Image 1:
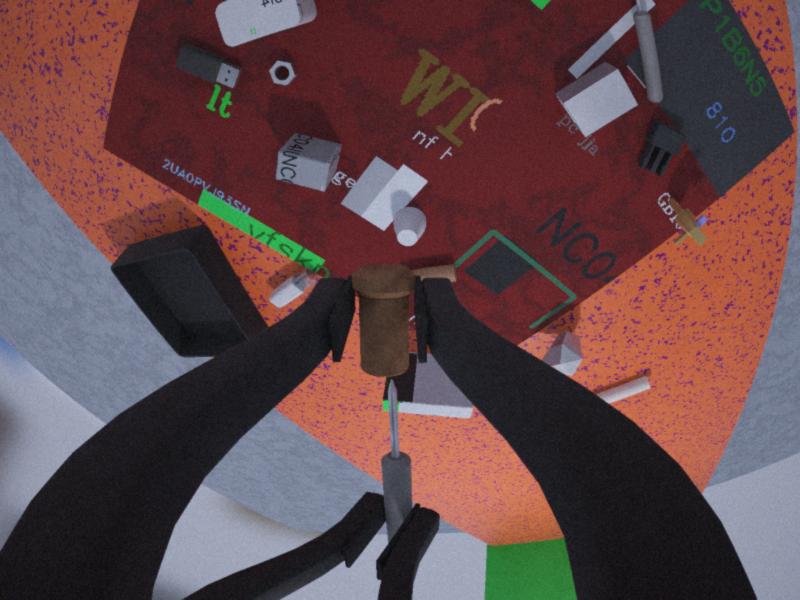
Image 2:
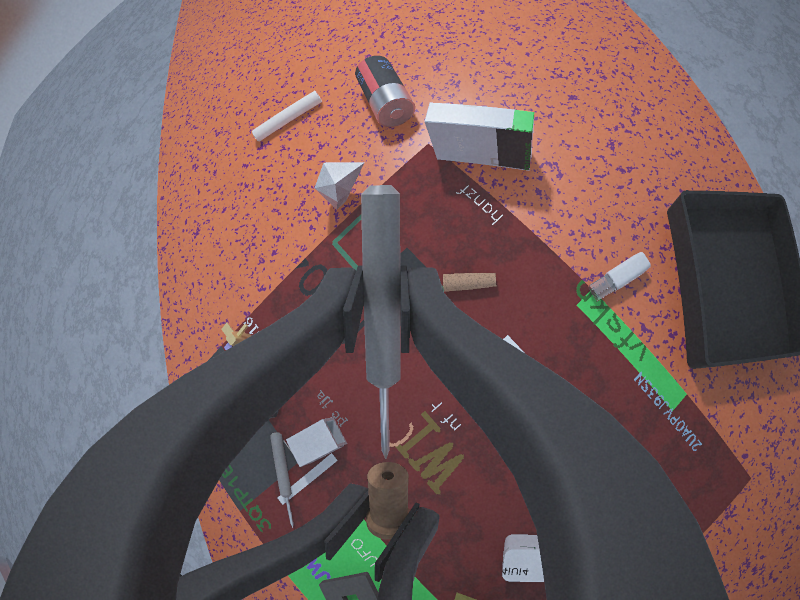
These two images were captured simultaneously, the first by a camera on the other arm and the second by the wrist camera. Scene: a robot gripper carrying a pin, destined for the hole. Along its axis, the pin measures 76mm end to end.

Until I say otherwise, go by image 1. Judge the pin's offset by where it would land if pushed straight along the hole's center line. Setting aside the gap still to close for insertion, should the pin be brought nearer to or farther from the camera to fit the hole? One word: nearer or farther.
nearer
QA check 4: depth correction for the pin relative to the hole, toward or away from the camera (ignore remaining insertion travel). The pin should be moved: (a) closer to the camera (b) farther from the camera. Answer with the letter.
a
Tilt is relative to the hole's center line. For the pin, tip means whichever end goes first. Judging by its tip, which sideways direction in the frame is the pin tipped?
Left
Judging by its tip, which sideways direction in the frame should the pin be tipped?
Right
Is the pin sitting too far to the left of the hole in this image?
No
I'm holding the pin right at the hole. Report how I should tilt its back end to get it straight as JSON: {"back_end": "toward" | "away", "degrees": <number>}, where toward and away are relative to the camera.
{"back_end": "toward", "degrees": 4}
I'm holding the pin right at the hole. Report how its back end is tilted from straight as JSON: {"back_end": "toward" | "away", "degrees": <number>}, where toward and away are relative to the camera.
{"back_end": "away", "degrees": 4}
